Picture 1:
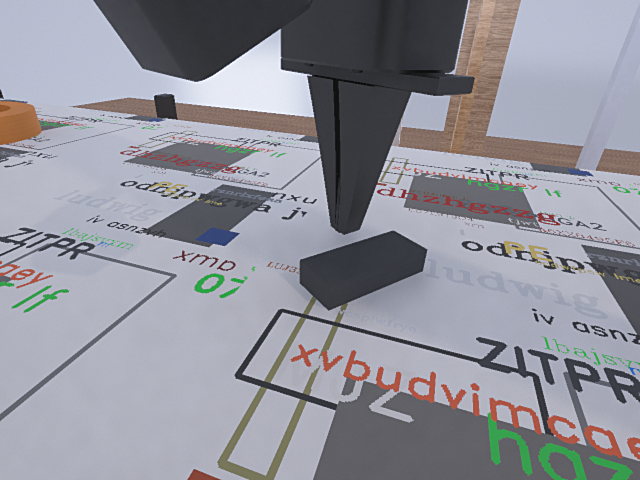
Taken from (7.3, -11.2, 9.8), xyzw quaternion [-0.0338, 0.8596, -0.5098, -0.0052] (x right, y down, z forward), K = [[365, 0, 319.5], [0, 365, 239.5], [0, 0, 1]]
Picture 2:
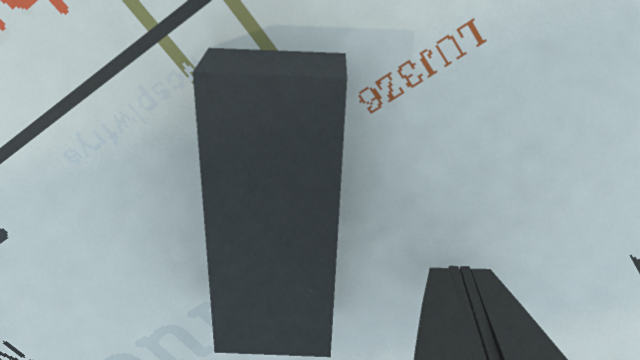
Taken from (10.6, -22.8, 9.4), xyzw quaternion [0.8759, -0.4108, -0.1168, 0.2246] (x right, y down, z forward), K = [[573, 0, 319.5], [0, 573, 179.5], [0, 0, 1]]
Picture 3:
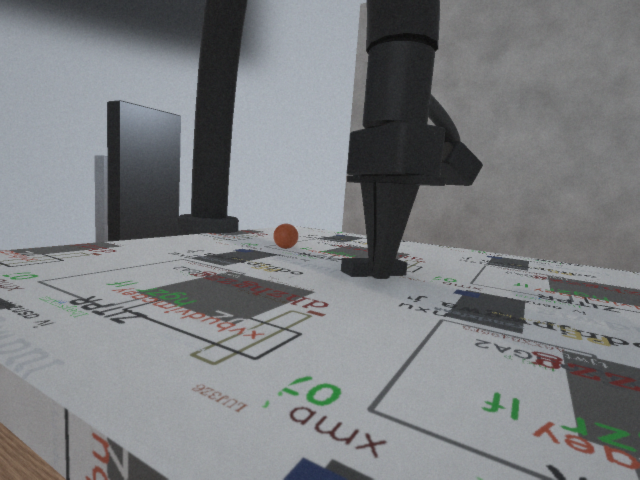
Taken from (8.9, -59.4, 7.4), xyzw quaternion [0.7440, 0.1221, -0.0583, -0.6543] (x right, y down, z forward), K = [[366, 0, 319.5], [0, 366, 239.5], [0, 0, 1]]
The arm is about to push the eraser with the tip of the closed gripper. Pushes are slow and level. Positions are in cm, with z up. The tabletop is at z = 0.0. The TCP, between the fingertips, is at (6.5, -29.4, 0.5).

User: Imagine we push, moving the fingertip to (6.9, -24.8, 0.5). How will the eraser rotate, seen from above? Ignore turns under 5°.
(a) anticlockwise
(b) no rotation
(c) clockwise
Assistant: a
